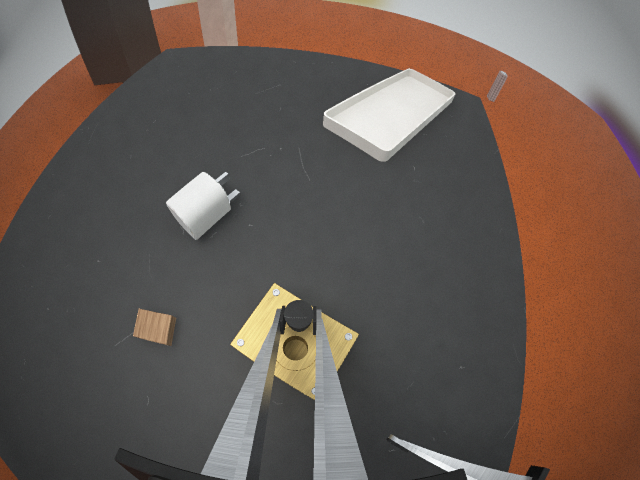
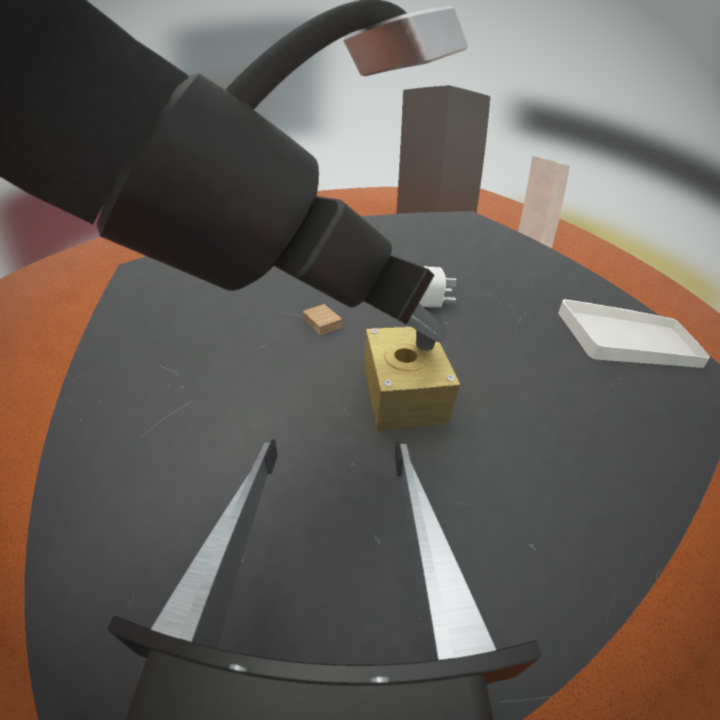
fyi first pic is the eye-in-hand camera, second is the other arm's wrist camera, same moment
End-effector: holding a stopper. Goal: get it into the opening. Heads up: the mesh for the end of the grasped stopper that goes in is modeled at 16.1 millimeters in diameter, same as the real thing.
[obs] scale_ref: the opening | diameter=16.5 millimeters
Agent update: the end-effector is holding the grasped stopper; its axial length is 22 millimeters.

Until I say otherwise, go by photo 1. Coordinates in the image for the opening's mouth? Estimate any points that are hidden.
(295, 348)
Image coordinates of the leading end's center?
(298, 321)
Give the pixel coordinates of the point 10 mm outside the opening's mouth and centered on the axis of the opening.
(295, 346)
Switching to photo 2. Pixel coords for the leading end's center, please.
(424, 345)
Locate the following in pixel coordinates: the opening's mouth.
(405, 355)
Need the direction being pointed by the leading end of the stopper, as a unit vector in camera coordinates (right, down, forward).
[-0.04, 0.78, 0.62]
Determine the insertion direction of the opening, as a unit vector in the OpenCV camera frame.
[-0.02, 0.77, 0.63]
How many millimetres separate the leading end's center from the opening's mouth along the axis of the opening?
2.5 mm
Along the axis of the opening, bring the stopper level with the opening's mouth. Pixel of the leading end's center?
(424, 347)
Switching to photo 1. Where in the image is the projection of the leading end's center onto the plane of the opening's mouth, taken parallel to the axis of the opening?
(299, 322)
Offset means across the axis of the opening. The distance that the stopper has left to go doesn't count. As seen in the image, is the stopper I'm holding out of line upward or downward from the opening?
upward
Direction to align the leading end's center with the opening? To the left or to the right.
Left
